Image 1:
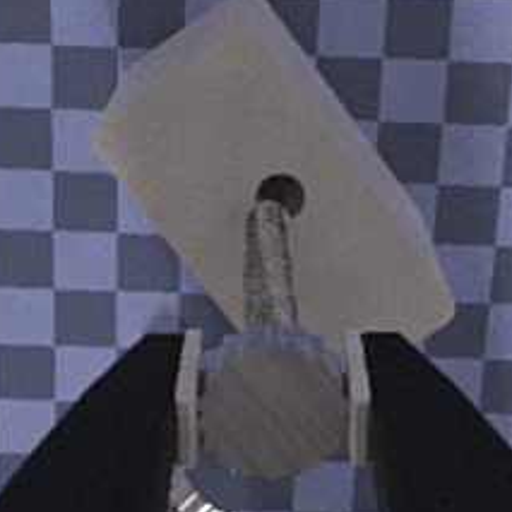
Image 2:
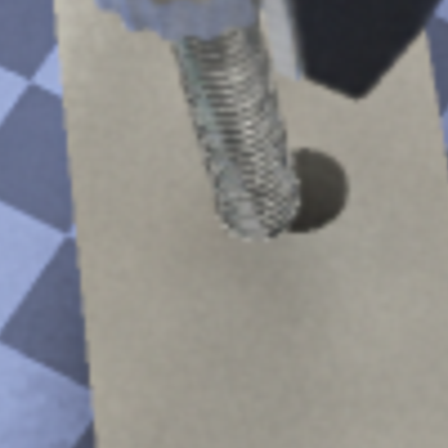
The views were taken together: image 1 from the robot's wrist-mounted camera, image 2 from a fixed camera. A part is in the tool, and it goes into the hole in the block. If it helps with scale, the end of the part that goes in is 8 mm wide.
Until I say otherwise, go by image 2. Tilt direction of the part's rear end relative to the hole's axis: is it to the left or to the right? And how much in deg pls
Left, 1 degree

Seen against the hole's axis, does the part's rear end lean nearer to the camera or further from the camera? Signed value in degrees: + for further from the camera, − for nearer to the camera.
-3

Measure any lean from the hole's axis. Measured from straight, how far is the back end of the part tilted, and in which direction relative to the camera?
3°, toward the camera

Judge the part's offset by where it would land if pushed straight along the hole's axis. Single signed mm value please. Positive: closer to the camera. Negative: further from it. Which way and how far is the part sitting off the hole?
1.4

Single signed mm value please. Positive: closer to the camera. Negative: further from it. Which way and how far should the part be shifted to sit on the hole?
-1.4

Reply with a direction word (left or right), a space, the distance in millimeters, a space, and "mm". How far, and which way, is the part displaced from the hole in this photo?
left 4.2 mm

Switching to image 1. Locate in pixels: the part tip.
(267, 219)

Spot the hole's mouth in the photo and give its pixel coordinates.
(280, 197)

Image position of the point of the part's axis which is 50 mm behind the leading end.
(272, 389)

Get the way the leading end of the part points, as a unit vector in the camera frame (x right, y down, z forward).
[-0.04, -0.27, 0.96]

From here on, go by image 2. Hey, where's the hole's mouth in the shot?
(301, 190)

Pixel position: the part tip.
(258, 205)

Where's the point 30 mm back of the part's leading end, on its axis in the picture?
(220, 51)

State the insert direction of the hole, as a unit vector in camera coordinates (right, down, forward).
[0.09, 0.54, 0.83]

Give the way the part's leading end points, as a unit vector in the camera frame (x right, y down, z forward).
[0.09, 0.50, 0.86]

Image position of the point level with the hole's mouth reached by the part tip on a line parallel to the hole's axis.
(259, 212)

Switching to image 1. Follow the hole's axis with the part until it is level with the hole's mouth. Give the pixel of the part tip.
(267, 217)

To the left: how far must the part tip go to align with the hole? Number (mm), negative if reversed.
-2.4
